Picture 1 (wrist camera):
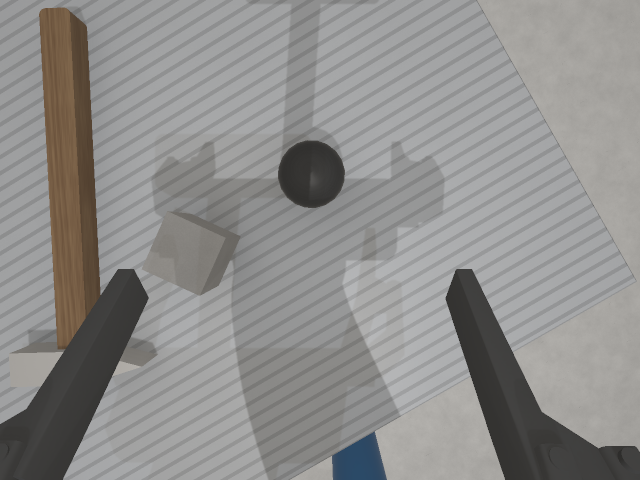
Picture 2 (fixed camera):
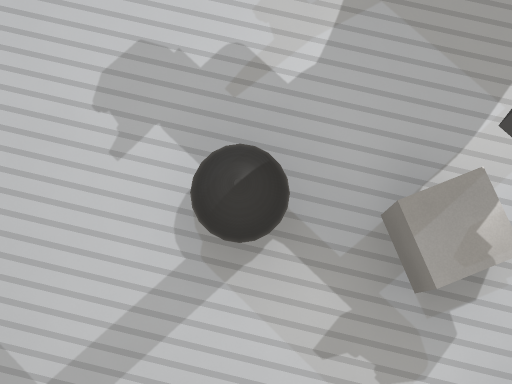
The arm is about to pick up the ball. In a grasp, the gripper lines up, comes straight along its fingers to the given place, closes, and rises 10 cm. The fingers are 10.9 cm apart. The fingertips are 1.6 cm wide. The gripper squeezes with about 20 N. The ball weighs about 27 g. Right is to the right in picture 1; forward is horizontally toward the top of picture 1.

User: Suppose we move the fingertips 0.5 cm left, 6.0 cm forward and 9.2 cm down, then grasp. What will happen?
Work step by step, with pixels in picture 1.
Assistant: Open fingertips: (209, 163) and (388, 162)
Their height above the table: 4.2 cm
Way in: clear.
The fingers overlap it by 0.8 cm from their tips.
They meet a corner or a slope.
That's too steep for friction to hold.
Answer: It slips out of the fingers as they lift.

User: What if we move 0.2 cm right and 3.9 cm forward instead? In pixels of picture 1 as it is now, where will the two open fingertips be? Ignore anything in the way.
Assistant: (144, 172) and (456, 172)

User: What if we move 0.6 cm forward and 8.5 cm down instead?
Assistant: (215, 252) and (398, 252)

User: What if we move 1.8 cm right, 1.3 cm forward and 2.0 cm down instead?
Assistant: (208, 244) and (476, 244)
